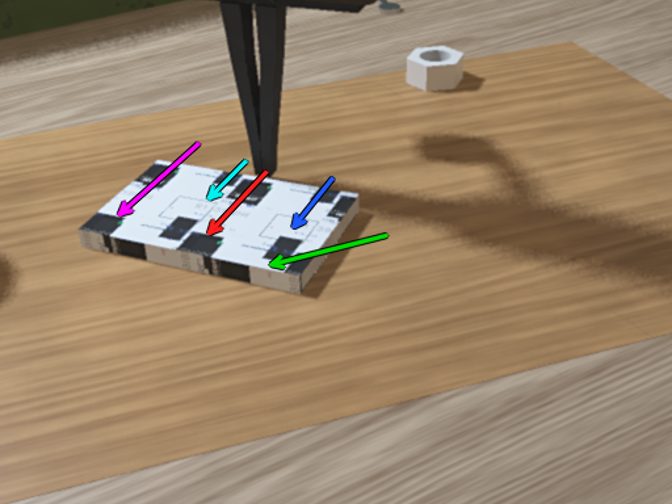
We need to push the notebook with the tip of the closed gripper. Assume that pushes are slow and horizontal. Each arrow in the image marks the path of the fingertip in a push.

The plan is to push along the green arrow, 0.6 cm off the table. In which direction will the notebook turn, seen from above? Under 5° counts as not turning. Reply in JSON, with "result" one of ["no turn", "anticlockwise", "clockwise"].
{"result": "clockwise"}
